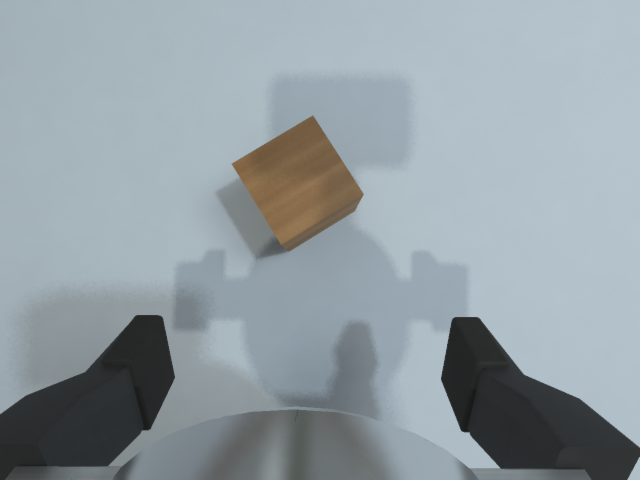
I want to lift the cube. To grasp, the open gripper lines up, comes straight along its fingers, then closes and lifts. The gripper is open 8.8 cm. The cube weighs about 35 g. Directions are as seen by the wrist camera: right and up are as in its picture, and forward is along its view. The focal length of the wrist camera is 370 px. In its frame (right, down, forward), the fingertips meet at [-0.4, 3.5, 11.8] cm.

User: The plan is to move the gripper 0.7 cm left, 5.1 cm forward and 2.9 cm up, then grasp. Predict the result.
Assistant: A finger catches its edge, and pushes it aside.
